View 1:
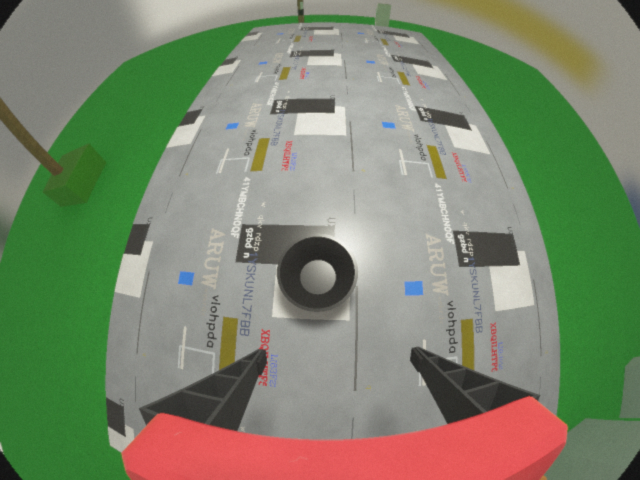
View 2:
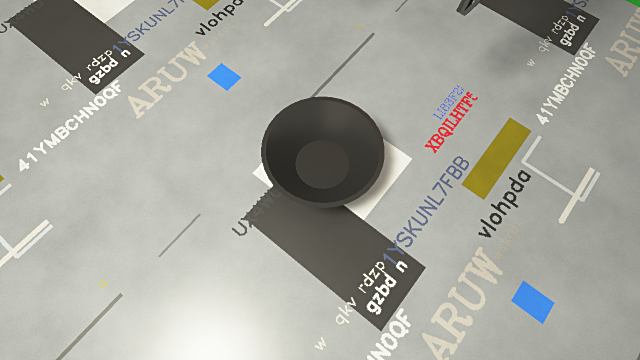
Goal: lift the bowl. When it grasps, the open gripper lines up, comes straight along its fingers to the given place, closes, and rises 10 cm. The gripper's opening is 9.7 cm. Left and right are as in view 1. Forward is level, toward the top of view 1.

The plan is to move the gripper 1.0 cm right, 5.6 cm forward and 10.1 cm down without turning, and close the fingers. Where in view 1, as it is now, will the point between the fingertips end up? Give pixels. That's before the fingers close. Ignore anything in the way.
(342, 300)

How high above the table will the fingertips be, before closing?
0.8 cm

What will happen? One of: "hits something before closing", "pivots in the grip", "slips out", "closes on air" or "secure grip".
hits something before closing
